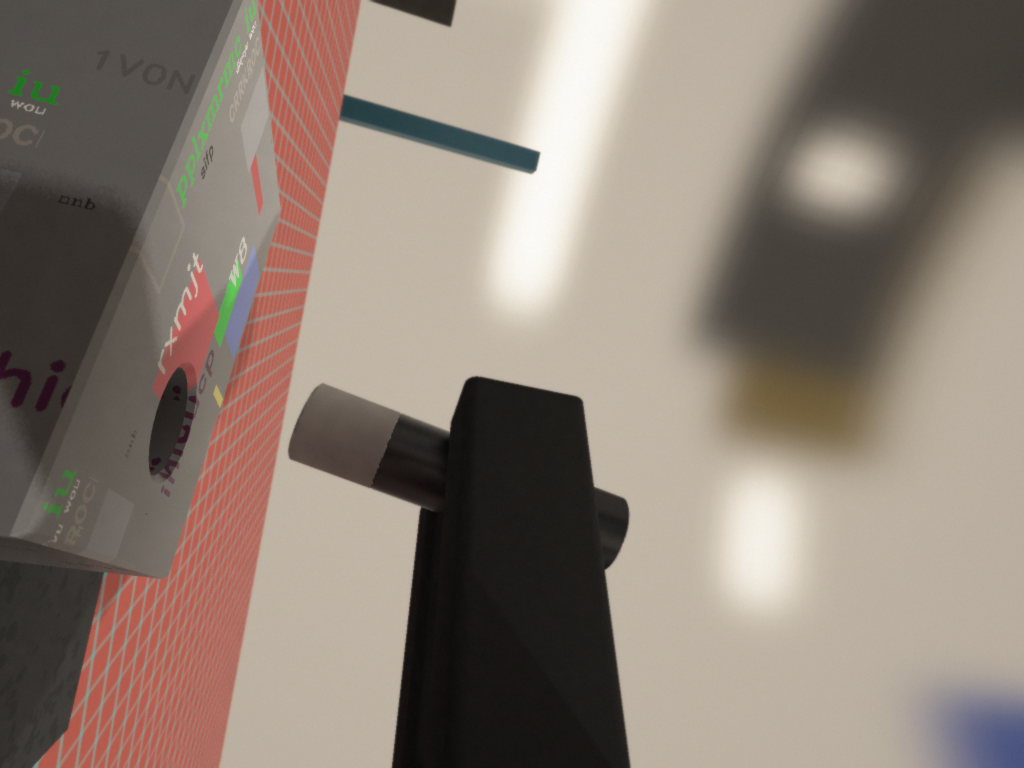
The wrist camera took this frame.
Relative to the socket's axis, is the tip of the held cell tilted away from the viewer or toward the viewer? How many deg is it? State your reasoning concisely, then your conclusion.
If it were straight, the held cell would be seen about 84° from end-on
It's seen about 81° from end-on
Its back end leans 84 - 81 = 3° toward the viewer, so its tip points away from the viewer
Final answer: away, 3°
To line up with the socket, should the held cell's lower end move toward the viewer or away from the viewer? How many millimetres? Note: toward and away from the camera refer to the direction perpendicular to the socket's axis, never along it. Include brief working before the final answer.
Tip at [304, 419], socket at [174, 422]
Gap along the axis ≈ 14.2 mm
Pushed straight in, it lands at [186, 399]
Its miss has a component of 5.4 px away from the viewer
Scale that way ≈ 2.45 px/mm
Offset = 5.4 / 2.45 = 2.2 mm
Final answer: toward, 2.2 mm
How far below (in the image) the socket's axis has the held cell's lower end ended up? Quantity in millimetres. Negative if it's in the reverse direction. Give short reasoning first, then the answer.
Tip at [304, 419], socket at [174, 422]
Gap along the axis ≈ 14.2 mm
Pushed straight in, it lands at [186, 399]
Its miss has a component of 24.7 px toward the top of the picture
Scale that way ≈ 8.34 px/mm
Offset = 24.7 / 8.34 = 3.0 mm
Final answer: -3.0
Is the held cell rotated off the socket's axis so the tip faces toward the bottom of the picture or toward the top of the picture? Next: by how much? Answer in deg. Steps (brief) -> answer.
Tip at [304, 419]
30 mm back along its center line: [519, 499]
If it were straight, that would be at [526, 459]
The difference has a component of 41.2 px toward the bottom of the picture
At about 7.39 px/mm, that's 41.2 / 7.39 = 5.6 mm
Its back end leans asin(5.6 / 30) = 11° that way, so its tip points toward the top of the picture
Final answer: up, 11°
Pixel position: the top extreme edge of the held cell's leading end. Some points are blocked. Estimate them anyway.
[319, 383]
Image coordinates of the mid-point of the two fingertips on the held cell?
[493, 458]
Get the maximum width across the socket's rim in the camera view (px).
111 px
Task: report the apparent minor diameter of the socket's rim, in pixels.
33 px
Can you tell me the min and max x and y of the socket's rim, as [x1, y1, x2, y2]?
[151, 368, 194, 476]
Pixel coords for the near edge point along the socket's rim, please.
[156, 420]
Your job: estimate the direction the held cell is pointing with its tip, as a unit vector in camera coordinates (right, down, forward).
[-0.92, -0.37, -0.13]
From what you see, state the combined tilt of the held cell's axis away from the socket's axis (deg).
11°
